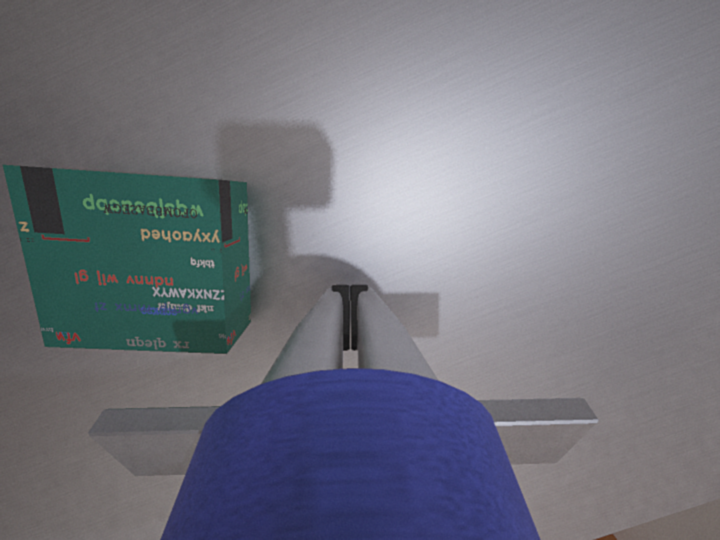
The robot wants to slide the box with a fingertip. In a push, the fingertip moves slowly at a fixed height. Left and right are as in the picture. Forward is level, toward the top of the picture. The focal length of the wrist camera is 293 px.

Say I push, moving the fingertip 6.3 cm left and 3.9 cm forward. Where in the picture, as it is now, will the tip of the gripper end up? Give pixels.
(172, 191)

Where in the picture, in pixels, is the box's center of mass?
(152, 259)

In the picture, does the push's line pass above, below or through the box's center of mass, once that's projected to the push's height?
Above it

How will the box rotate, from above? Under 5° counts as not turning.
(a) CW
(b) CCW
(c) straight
b

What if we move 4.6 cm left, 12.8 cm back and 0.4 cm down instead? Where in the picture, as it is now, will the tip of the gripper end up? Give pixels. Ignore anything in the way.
(263, 523)

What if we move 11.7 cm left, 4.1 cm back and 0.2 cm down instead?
(77, 384)

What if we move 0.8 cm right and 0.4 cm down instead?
(370, 288)
